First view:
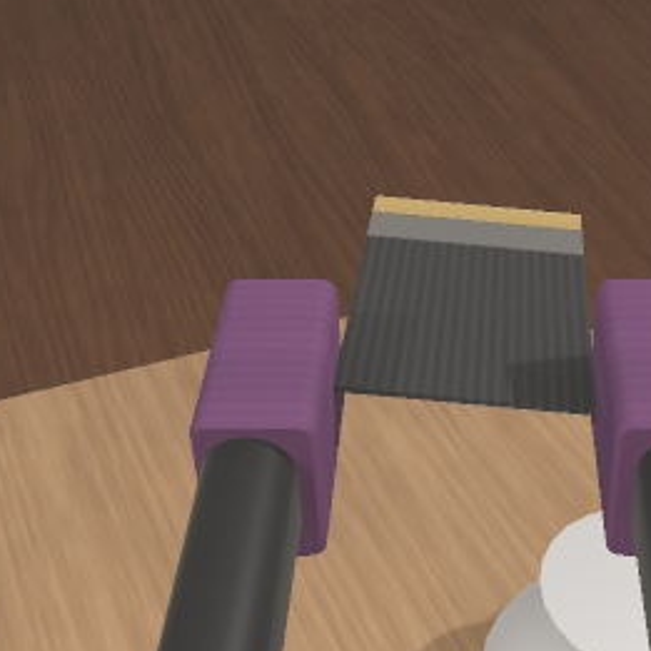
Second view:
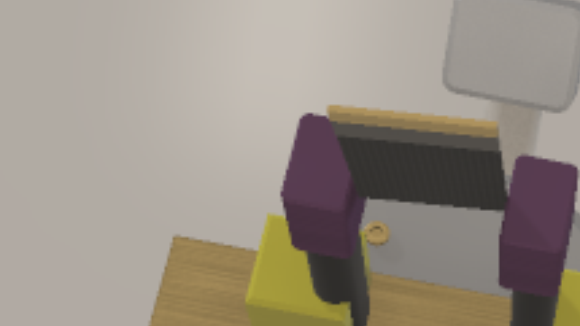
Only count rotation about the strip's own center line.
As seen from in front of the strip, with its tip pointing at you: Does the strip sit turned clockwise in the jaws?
No

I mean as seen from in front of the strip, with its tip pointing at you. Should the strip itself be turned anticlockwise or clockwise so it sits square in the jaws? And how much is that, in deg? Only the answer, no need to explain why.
5° clockwise
